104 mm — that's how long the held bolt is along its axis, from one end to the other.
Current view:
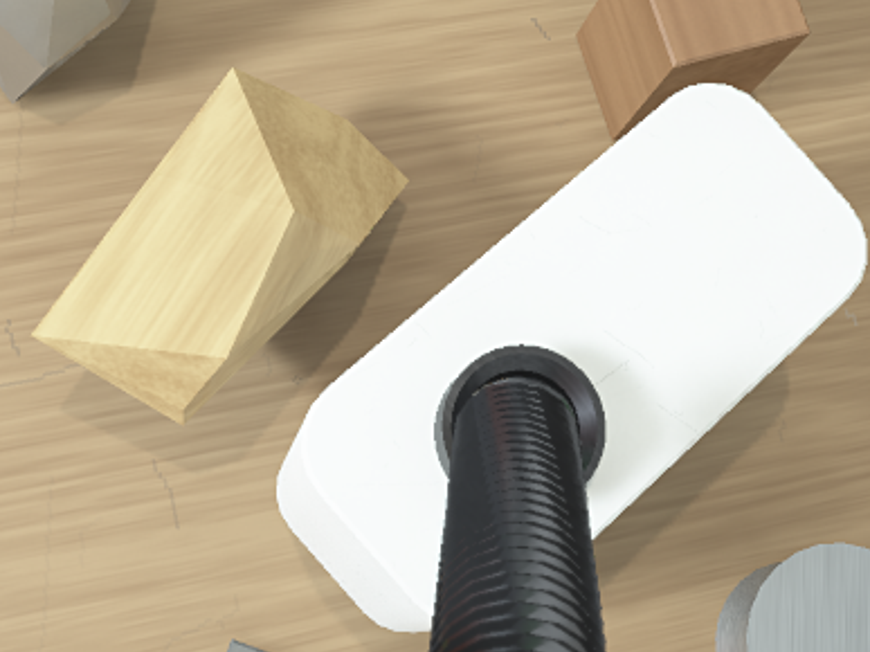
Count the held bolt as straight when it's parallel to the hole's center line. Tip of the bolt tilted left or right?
Right
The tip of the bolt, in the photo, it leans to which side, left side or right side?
right
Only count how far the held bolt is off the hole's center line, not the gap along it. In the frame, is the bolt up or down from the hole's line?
It's down from the line in the frame.
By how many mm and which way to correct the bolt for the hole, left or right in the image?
5.0 mm right
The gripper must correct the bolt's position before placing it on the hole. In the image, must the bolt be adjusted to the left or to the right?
To the right
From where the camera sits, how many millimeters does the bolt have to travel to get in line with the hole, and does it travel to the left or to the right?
5.0 mm, to the right
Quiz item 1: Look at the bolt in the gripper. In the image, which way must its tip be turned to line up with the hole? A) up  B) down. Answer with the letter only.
B
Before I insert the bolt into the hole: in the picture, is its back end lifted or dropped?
Dropped
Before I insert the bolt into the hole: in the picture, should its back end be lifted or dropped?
Lifted
